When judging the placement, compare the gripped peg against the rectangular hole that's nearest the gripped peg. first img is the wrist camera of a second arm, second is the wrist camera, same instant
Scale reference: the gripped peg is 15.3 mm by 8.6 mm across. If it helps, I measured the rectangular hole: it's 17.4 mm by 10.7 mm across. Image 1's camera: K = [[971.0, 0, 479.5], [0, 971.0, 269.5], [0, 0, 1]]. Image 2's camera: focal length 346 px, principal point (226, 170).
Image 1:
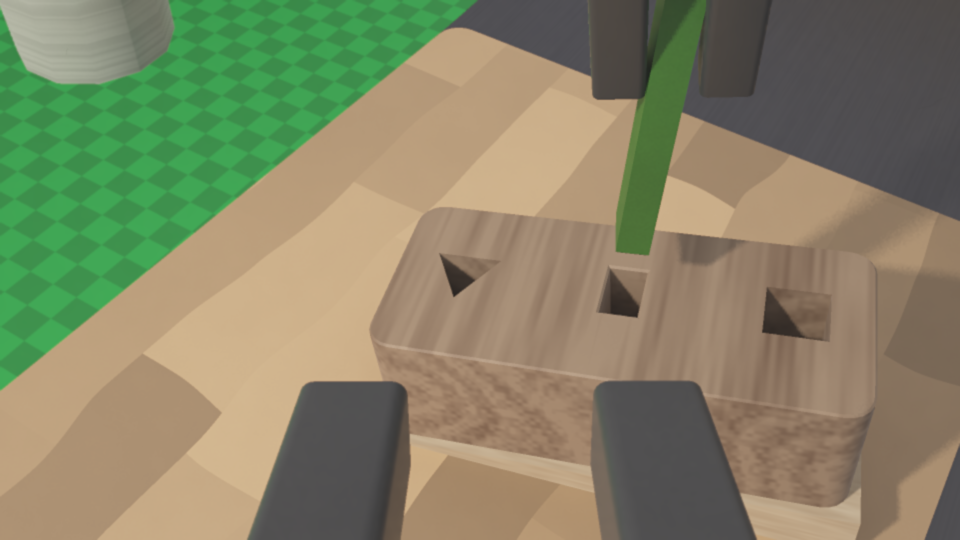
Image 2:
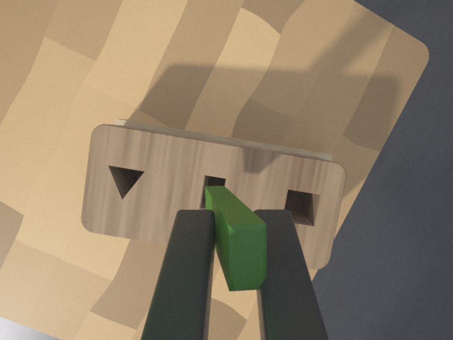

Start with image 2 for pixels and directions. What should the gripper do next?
Tilt the gripped peg's rear end 8° left and 2° toward the bottom of the picture, pivoting on its tip. Twist it 10° clockwise, as seen from its rear end. Shift the gripped peg 2.0 mm left. Then slide it straight in.
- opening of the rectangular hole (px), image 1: (623, 290)
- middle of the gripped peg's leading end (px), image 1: (631, 236)
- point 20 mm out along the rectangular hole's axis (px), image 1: (623, 238)
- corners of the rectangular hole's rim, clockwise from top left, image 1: (610, 266), (647, 271), (637, 316), (598, 311)
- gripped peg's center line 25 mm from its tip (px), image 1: (647, 160)
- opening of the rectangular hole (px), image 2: (213, 193)
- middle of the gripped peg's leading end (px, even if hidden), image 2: (214, 202)
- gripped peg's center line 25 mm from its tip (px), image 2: (220, 212)
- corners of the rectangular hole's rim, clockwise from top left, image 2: (205, 175), (225, 178), (220, 211), (200, 208)
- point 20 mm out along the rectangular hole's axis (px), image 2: (210, 200)
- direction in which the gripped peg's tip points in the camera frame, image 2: [-0.13, -0.06, 0.99]
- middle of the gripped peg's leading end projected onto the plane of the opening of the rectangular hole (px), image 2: (216, 194)
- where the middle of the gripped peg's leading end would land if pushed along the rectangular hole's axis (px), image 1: (630, 292)
